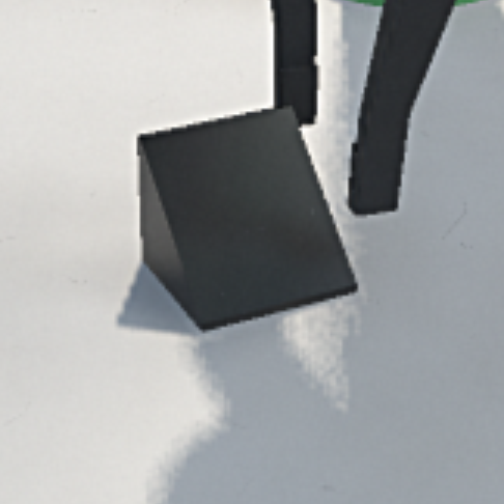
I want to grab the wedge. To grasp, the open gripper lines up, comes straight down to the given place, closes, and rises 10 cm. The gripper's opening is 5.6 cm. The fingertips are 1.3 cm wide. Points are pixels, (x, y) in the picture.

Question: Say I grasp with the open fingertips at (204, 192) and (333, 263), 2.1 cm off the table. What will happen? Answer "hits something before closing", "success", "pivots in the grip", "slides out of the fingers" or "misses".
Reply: hits something before closing
